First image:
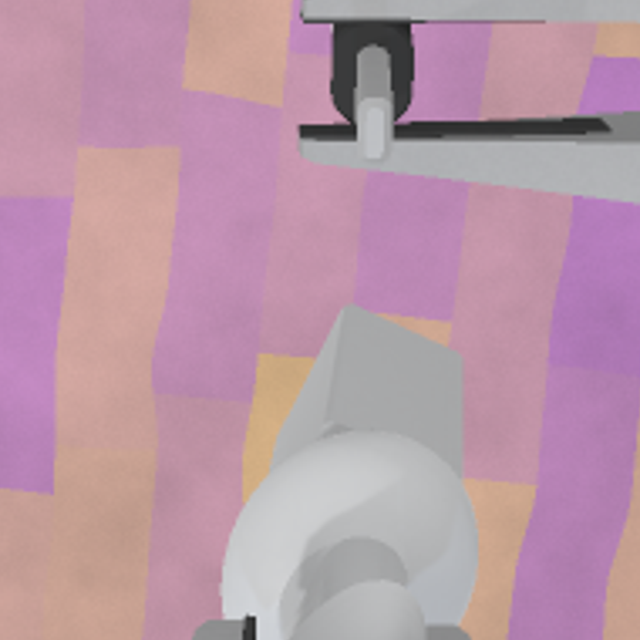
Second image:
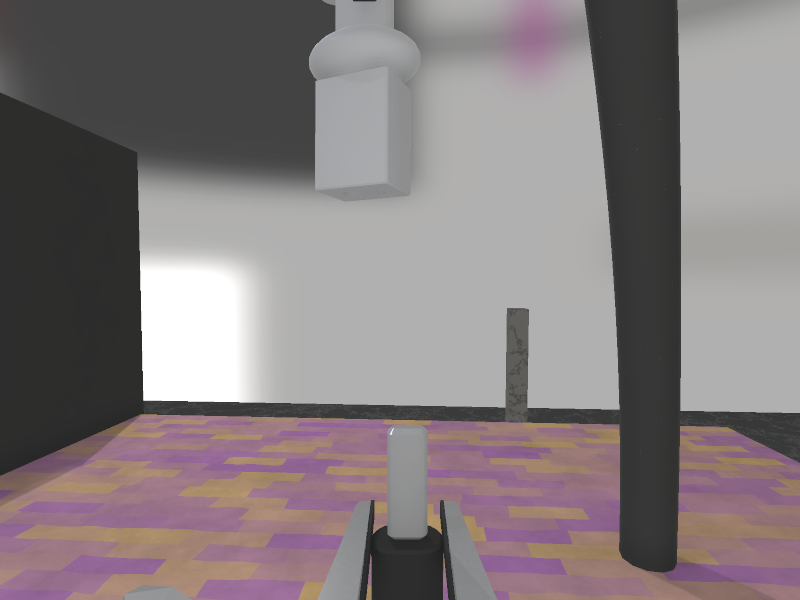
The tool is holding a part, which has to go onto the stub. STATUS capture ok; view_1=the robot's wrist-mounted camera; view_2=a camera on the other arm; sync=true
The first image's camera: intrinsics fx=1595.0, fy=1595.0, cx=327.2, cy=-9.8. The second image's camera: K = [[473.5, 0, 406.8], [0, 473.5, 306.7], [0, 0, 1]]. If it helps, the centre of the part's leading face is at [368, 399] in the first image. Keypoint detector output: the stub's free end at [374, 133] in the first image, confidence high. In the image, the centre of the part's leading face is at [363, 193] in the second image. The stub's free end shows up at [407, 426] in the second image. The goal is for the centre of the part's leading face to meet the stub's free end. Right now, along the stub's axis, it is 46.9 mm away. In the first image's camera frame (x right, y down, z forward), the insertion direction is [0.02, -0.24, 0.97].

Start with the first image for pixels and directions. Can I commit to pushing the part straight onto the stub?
Not yet. Tilt the part's rear end 4° right, pivoting on its leading end. Turn it 23° counterclockwise, as seen from its rear end. Shift the part 1 mm right and 9 mm closer to the camera. Then guide it straight on.
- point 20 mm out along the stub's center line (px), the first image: [377, 197]
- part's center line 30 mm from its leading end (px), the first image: [344, 606]
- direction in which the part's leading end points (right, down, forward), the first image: [0.08, -0.24, 0.97]
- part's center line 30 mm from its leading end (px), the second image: [364, 40]
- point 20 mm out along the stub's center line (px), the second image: [407, 328]
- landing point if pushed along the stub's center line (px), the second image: [365, 425]
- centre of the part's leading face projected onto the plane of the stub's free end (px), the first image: [364, 202]
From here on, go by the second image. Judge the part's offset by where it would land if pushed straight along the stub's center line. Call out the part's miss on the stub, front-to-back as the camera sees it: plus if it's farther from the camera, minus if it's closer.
+1 mm
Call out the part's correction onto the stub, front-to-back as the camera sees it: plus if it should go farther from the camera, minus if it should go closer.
-1 mm
